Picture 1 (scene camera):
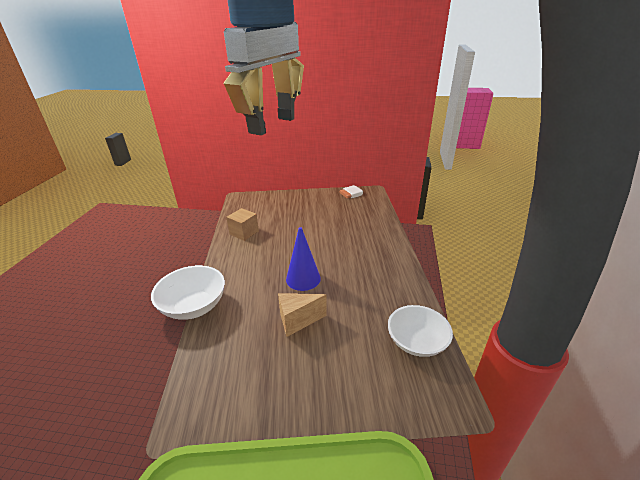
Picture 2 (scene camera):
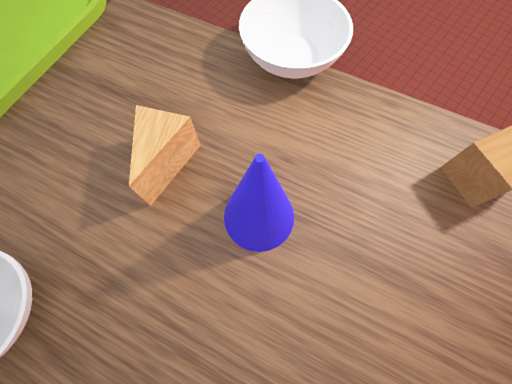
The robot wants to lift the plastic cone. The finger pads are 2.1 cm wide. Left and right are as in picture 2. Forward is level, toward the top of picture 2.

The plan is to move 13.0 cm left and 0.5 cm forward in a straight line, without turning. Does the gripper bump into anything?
No
